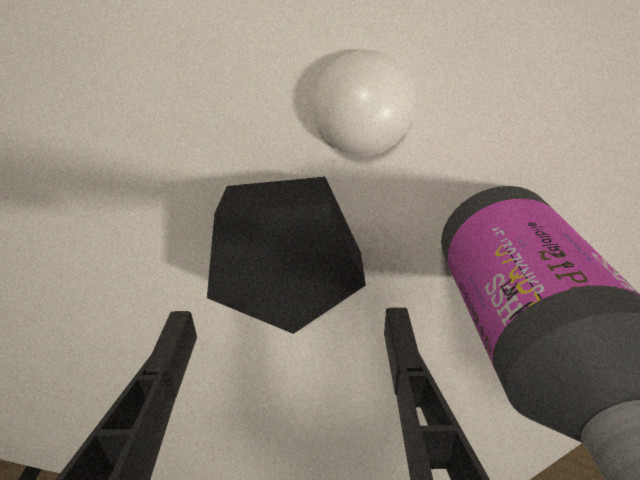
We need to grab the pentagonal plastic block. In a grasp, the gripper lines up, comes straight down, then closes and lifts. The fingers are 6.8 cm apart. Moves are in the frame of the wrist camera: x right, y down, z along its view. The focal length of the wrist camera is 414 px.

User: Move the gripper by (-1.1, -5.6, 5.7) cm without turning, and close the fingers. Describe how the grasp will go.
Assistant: It's held firmly, and lifts cleanly.
